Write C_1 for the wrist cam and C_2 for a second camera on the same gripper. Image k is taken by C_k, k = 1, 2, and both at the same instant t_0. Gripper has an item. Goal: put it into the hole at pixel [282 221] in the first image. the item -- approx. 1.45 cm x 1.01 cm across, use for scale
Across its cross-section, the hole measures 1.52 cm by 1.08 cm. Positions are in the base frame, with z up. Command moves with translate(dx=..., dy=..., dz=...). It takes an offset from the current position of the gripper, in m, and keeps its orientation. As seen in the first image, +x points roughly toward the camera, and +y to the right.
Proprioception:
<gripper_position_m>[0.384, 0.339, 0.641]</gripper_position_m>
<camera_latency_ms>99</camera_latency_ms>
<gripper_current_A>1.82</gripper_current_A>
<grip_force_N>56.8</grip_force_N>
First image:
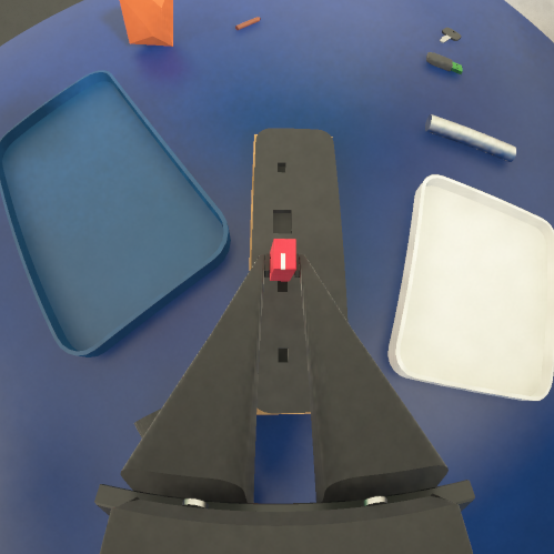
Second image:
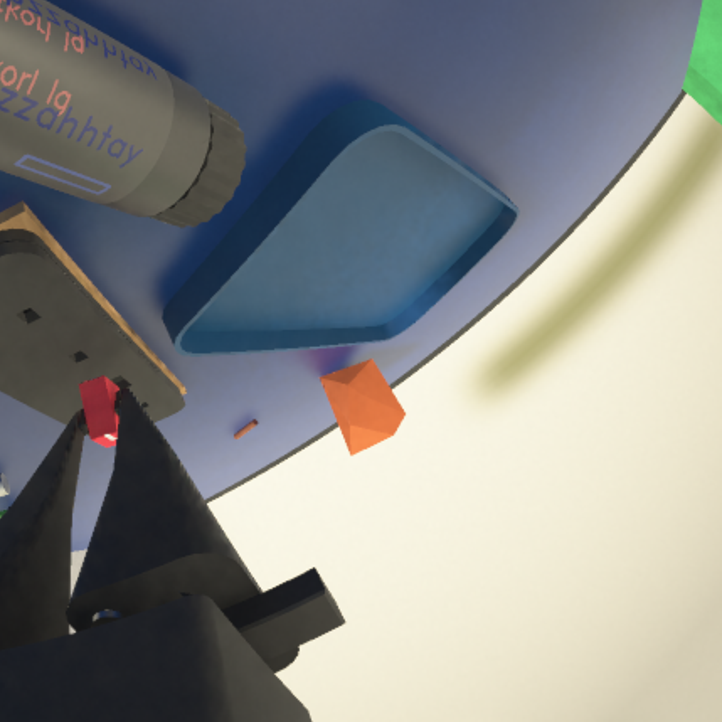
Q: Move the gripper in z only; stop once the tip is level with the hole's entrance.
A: translate(dx=0.000, dy=0.000, dz=-0.011)
